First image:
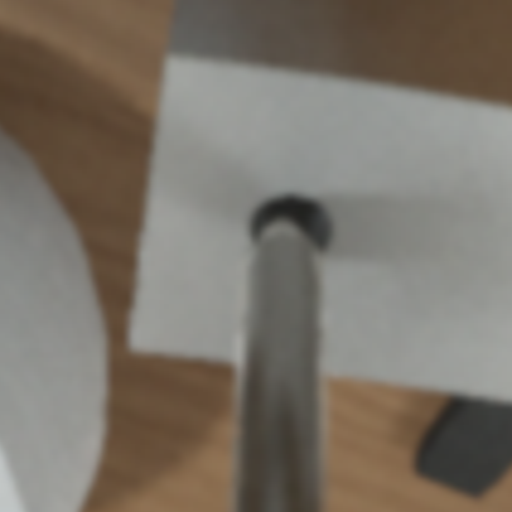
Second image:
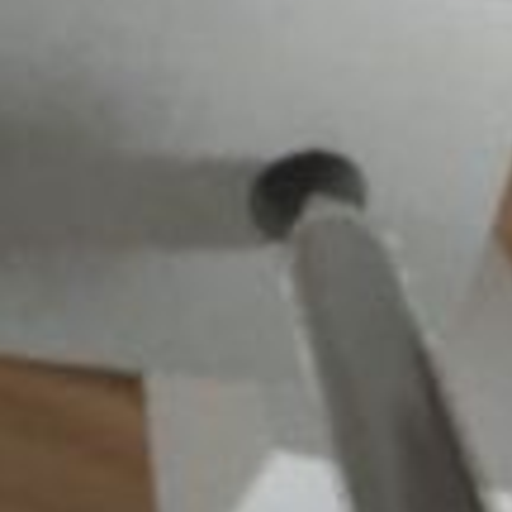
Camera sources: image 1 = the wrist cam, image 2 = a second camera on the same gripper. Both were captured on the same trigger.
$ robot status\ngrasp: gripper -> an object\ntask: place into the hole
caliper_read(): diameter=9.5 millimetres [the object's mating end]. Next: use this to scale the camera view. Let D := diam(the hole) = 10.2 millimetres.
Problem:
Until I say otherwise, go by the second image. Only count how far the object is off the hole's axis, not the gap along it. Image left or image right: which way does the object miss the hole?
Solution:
Image right
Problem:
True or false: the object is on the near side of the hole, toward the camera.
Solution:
False
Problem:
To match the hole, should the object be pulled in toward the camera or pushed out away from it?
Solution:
Pulled in
